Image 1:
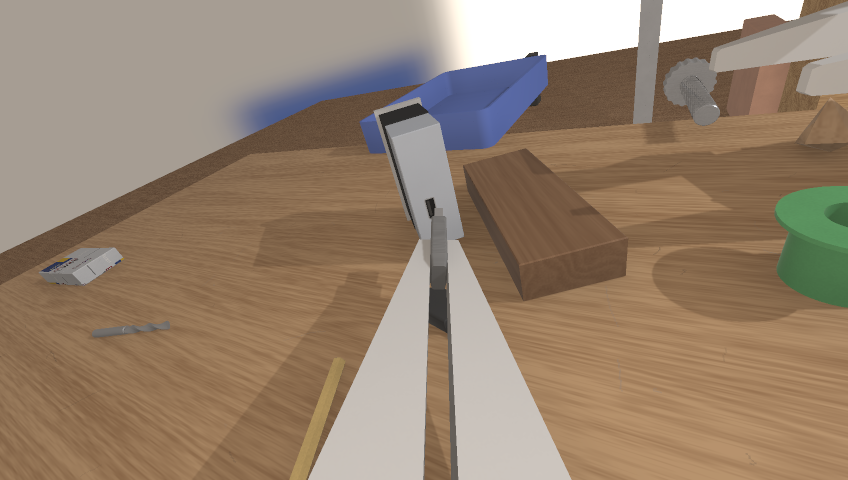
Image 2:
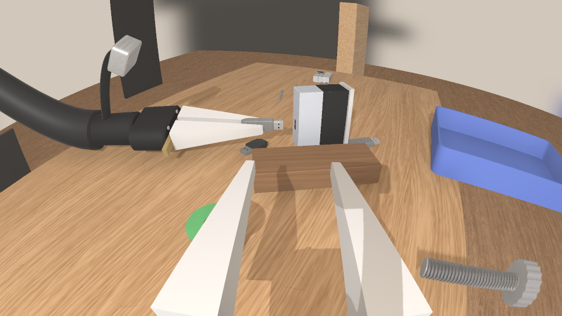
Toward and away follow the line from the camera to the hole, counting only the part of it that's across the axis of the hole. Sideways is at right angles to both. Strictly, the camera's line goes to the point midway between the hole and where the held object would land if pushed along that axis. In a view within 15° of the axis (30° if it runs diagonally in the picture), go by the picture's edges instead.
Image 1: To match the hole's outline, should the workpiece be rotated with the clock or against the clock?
against

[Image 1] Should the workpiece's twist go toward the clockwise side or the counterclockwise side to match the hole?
counterclockwise

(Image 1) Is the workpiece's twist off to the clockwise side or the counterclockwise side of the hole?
clockwise

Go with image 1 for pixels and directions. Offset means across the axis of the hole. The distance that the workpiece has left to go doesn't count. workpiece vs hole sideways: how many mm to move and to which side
1 mm, left

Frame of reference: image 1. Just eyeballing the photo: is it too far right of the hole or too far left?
It's too far right.

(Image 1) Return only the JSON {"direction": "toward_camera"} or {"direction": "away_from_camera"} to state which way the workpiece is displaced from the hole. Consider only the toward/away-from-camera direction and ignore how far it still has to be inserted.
{"direction": "toward_camera"}

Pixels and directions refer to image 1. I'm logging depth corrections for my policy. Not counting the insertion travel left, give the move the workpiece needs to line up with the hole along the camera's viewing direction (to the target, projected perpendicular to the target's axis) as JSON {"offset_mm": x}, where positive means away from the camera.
{"offset_mm": 1}

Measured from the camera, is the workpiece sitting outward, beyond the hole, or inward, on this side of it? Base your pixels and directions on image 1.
Inward

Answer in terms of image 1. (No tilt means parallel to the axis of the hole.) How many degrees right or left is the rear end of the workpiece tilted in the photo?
13.8° left.
